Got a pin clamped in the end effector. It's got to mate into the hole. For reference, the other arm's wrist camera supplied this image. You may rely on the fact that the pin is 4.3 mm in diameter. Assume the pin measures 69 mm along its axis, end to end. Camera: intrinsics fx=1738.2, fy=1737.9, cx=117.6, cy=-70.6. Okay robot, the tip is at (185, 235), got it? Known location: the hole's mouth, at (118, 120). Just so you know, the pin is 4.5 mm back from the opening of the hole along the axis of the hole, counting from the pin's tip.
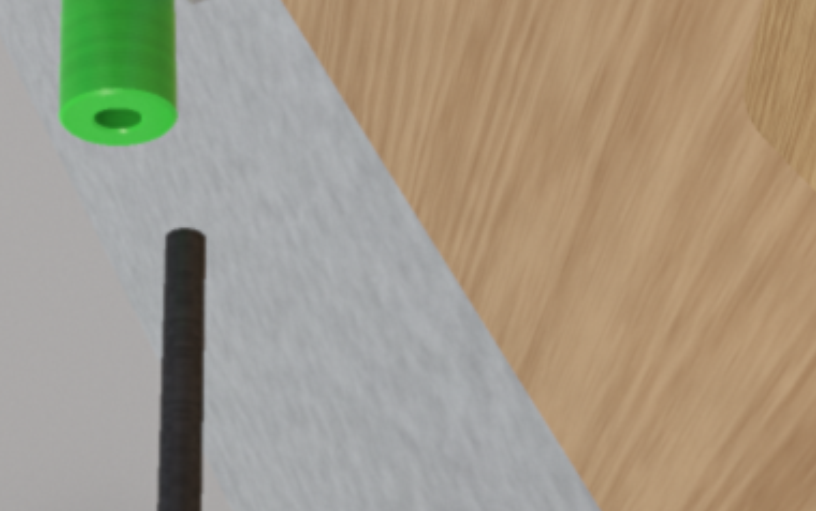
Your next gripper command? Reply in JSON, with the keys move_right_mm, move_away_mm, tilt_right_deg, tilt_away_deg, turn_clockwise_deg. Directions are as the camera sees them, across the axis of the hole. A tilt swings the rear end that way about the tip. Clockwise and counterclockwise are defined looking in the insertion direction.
{"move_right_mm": -6.6, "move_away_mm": -17.1, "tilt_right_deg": 2, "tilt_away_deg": 1, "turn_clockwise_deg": 0}
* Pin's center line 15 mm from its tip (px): (182, 375)
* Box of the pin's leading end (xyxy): [165, 226, 206, 244]
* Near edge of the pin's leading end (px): (185, 226)
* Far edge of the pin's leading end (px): (185, 244)
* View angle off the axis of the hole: 62 degrees
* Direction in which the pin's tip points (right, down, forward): [0.04, -0.82, 0.57]
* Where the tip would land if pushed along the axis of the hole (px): (184, 195)
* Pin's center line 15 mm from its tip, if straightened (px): (189, 376)
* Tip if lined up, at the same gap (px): (118, 162)
